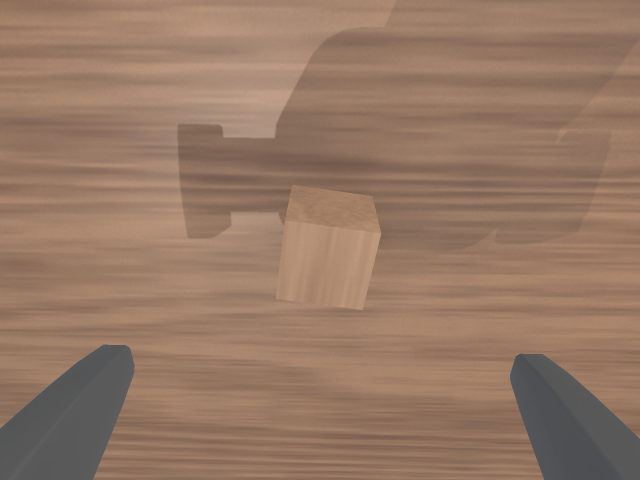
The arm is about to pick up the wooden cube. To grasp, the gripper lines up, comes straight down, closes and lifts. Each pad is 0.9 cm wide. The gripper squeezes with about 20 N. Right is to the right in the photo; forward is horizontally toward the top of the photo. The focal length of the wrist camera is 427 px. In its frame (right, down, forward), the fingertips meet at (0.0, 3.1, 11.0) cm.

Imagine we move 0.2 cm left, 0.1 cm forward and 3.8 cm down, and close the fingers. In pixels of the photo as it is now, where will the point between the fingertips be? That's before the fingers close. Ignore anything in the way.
(318, 276)

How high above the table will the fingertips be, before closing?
1.2 cm

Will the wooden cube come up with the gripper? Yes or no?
Yes

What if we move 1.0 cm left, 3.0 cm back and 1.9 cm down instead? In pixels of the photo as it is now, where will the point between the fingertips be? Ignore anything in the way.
(293, 386)

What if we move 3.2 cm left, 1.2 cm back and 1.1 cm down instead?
(212, 361)

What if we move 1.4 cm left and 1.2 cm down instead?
(272, 329)

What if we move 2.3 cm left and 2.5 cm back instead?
(242, 425)
